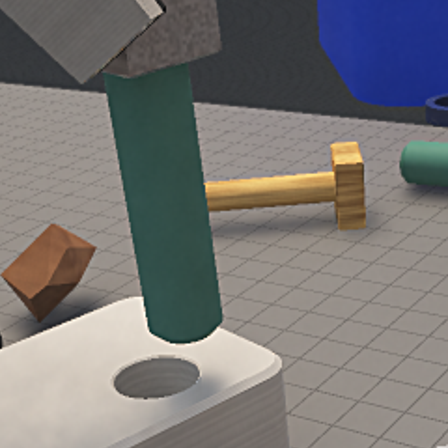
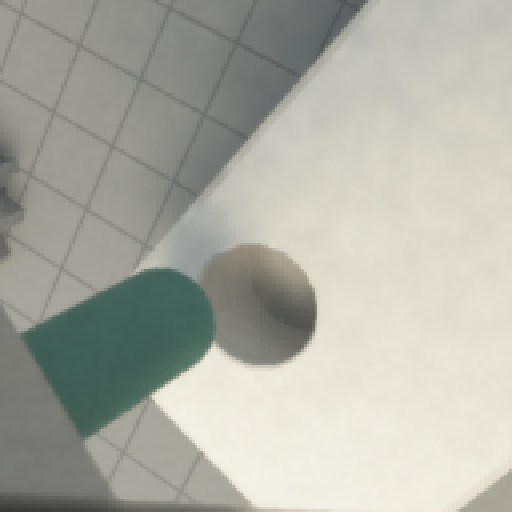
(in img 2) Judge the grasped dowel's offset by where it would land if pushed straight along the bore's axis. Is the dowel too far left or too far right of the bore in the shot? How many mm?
Left, 7 mm
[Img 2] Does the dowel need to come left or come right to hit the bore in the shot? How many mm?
Right, 7 mm
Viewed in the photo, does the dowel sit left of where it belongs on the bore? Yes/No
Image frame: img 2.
Yes
